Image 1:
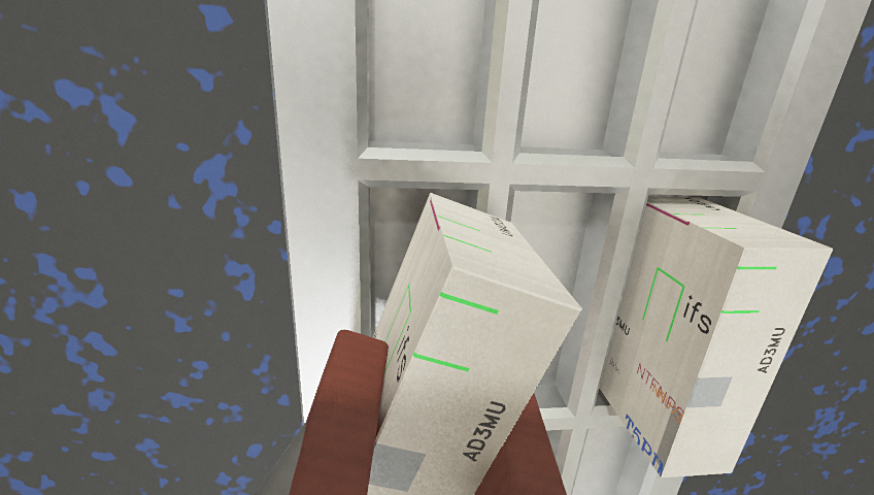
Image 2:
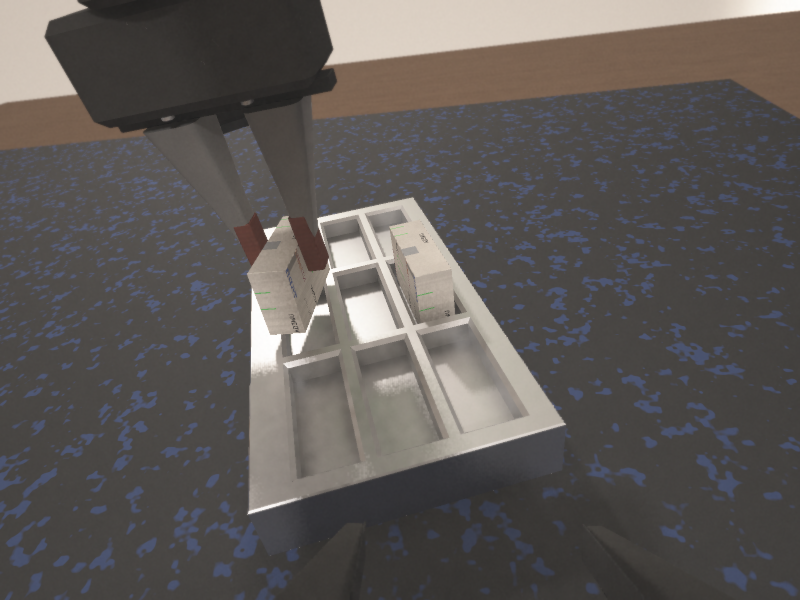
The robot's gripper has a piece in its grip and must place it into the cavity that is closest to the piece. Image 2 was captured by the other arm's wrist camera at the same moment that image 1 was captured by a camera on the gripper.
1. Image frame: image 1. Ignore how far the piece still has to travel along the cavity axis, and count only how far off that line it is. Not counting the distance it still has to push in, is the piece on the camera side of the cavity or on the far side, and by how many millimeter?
On the camera side, 3 mm.
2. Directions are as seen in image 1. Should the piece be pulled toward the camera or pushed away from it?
pushed
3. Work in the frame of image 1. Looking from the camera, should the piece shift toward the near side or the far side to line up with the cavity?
Far side
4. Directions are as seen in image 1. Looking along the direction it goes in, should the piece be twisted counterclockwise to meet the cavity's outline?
Yes.
